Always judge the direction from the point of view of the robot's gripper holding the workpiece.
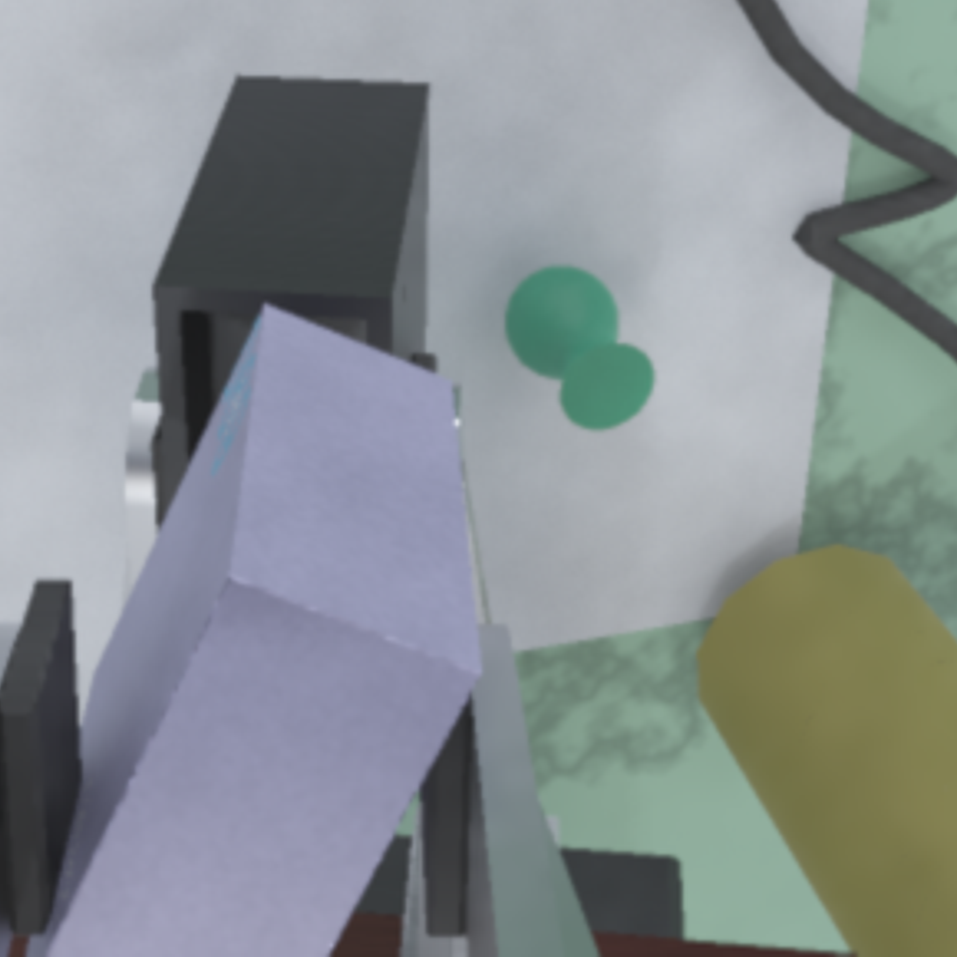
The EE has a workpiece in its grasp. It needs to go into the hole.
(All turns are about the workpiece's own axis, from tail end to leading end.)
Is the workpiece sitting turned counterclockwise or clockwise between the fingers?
Clockwise
